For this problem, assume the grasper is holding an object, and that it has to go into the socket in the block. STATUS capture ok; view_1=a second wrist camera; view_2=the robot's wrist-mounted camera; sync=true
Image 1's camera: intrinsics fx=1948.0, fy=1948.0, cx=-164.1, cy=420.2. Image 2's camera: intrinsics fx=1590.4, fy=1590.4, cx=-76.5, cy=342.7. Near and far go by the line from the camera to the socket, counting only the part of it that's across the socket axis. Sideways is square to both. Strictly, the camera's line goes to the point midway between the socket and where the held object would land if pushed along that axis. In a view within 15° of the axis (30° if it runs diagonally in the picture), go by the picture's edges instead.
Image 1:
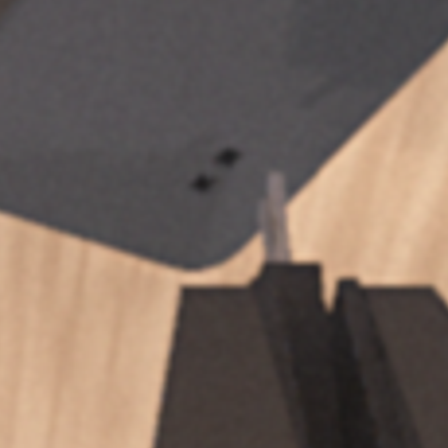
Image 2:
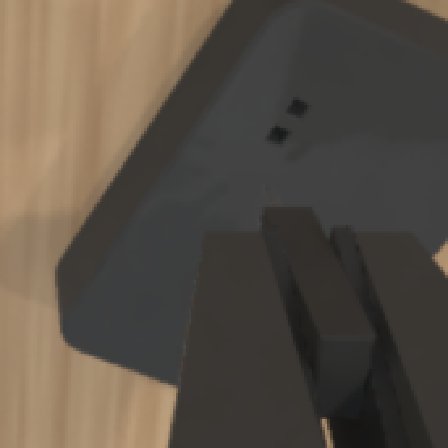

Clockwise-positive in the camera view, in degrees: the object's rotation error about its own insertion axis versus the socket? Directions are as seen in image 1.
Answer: -25.3°

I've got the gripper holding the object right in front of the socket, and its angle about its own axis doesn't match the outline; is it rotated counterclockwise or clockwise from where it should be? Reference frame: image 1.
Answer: It's rotated 25.3° counterclockwise from where it should be.

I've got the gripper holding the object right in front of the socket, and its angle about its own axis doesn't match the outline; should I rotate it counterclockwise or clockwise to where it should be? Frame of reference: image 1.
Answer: Rotate it 25.3° clockwise.

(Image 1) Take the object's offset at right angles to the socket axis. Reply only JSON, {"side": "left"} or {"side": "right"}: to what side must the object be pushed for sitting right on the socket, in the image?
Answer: {"side": "left"}

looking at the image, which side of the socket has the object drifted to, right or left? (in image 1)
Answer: right

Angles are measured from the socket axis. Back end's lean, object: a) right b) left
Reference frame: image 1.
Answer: b

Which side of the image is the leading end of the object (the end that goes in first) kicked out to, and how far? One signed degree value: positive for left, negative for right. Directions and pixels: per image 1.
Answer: -2.9°

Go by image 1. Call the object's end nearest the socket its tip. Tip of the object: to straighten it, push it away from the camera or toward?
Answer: Away

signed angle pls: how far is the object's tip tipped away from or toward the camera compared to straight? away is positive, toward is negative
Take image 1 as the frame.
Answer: -9.7°

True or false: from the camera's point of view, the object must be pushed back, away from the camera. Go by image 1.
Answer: True

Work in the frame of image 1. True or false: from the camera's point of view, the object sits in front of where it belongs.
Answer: True
